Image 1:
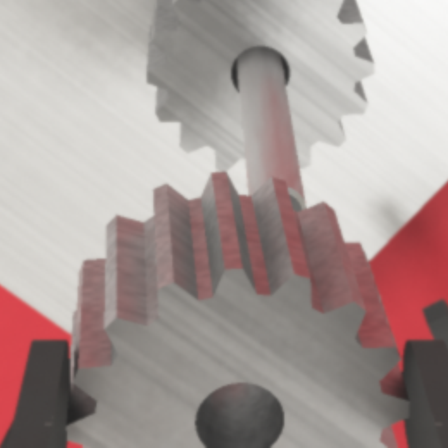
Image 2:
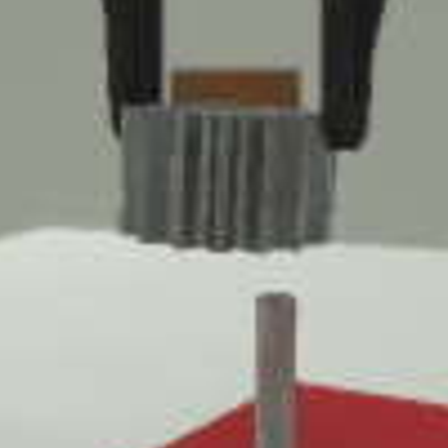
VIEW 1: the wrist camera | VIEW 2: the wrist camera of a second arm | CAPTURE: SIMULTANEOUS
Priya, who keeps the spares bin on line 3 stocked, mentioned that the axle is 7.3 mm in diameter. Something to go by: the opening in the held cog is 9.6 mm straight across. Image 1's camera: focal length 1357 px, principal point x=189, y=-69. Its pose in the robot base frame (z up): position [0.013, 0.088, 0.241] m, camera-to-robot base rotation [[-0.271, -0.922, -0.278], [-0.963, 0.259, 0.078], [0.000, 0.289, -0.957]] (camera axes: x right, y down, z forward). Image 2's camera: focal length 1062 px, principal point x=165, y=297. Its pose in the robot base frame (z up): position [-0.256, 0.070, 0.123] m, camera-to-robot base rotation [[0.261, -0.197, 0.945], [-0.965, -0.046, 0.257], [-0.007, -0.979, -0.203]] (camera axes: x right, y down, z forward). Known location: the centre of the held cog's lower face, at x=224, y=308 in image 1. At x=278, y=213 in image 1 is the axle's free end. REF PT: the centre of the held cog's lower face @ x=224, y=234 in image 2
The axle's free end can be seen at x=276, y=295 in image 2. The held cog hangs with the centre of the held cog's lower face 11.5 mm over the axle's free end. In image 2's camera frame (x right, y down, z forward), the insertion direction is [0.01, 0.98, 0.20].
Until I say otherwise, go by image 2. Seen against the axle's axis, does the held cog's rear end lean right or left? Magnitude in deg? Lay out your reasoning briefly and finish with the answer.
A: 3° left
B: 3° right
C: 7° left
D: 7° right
Leading end at x=224, y=234
20 mm back along its center line: x=229, y=119
If it were straight, that would be at x=224, y=118
The difference has a component of 5.1 px right
At about 5.89 px/mm, that's 5.1 / 5.89 = 0.9 mm
Its rear end leans asin(0.9 / 20) = 3° that way, so its leading end points left
Final answer: B

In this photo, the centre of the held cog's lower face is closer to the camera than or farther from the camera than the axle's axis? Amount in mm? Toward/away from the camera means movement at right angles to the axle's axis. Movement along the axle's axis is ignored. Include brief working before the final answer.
Image 2: leading end at x=224, y=234, axle at x=276, y=295
Image 1: leading end at x=224, y=308, axle at x=278, y=213
Let g be the gap along the axis, d the offset away from image 2's camera, and s the offset to the right in image 2
s ≈ -9.3 mm
In image 2 it looks 10.7 mm out along the axis: 0.98 g + 0.2 d + 0.01 s = 10.7
In image 1 it looks 10.3 mm out along the axis: 0.48 g - 0.83 d - 0.28 s = 10.3
Solving: g = 11.5 mm, d = -2.6 mm
Final answer: Closer, 2.6 mm

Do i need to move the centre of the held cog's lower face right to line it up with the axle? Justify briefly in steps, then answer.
Leading end at x=224, y=234, axle at x=276, y=295
Gap along the axis ≈ 11.5 mm
Pushed straight on, it lands at x=224, y=298
Its miss has a component of 52.5 px left
Scale that way ≈ 5.67 px/mm
Offset = 52.5 / 5.67 = 9.3 mm
Final answer: Yes

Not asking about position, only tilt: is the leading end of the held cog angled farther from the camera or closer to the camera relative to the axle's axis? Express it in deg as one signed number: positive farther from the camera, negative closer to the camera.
1
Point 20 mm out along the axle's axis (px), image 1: x=289, y=299
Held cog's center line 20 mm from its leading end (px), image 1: x=238, y=411
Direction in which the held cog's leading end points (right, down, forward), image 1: [-0.05, -0.29, 0.96]
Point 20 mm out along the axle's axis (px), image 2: x=278, y=184
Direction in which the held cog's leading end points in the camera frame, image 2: [-0.03, 0.97, 0.23]
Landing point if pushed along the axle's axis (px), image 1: x=222, y=258

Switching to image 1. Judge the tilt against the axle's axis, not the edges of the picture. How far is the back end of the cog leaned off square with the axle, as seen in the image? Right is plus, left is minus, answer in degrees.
3°

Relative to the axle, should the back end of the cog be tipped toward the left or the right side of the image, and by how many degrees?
Toward the left side, 3 degrees
